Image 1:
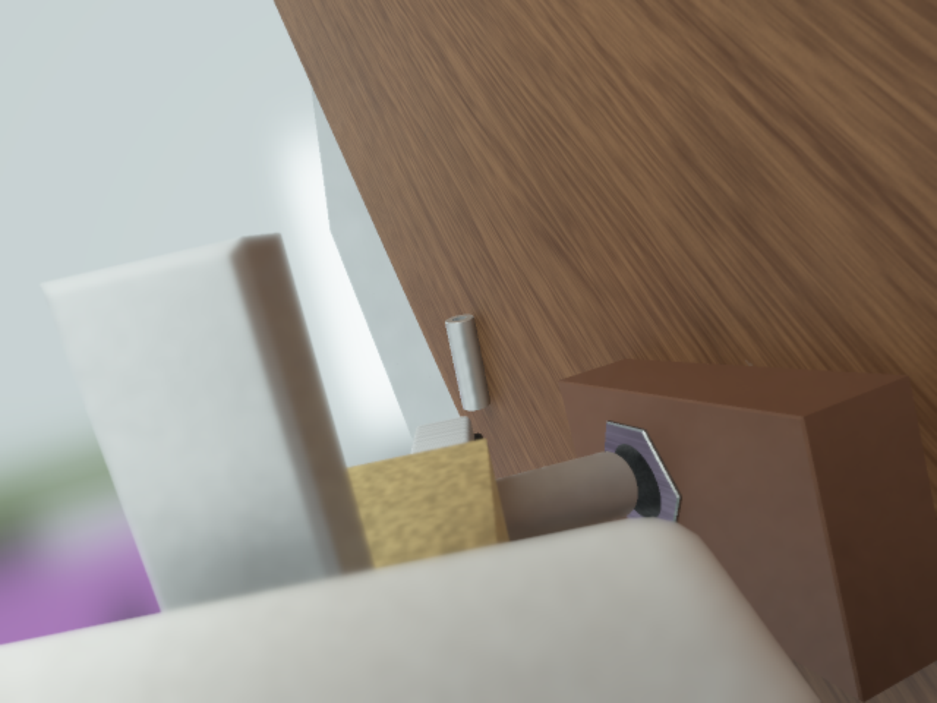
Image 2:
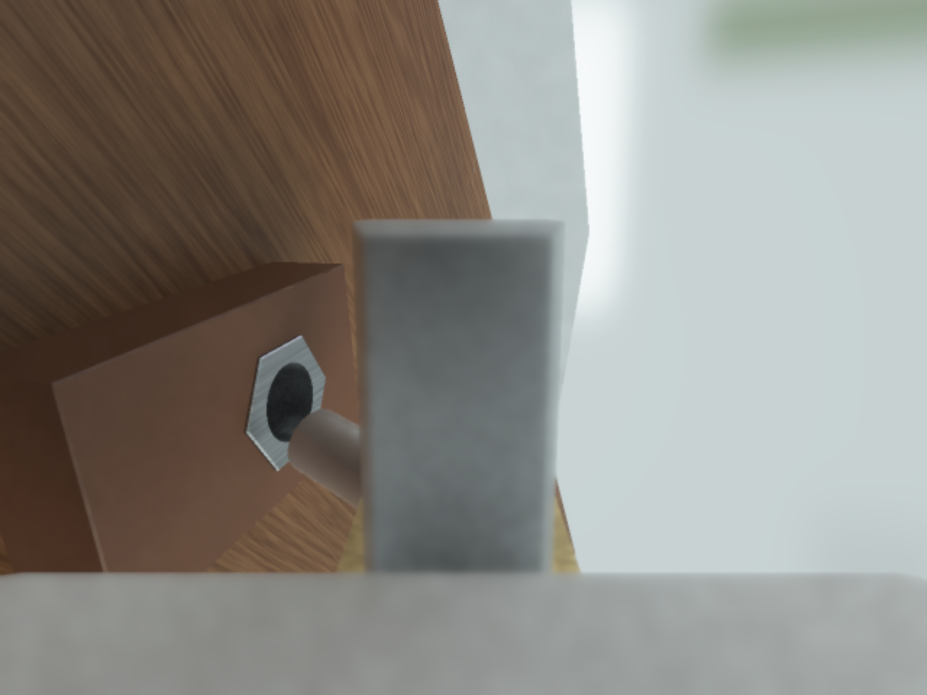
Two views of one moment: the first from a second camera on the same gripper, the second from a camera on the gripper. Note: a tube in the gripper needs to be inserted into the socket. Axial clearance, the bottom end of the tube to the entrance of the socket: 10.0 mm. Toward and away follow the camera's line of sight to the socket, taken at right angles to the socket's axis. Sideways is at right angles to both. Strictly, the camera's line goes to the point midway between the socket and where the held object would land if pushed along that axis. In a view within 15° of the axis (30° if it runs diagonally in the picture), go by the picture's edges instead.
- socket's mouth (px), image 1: (636,481)
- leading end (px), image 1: (611,484)
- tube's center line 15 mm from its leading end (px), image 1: (560,499)
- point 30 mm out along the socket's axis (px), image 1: (521,526)
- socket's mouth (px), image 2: (291,402)
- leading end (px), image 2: (314,439)
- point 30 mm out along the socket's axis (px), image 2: (410,416)
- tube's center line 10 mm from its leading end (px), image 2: (346,459)
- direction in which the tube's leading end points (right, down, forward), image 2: [-0.80, -0.33, 0.51]
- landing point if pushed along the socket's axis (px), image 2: (275,434)
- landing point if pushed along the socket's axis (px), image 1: (650,469)
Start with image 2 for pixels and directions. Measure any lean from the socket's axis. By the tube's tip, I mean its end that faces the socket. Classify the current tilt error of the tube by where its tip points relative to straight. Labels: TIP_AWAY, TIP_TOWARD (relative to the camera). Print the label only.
TIP_AWAY
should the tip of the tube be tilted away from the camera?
no
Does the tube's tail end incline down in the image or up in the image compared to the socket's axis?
down
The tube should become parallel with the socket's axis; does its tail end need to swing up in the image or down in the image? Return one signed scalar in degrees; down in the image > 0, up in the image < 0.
-17
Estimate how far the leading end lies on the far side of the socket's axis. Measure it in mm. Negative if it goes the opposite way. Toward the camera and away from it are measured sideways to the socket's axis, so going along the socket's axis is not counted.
-4
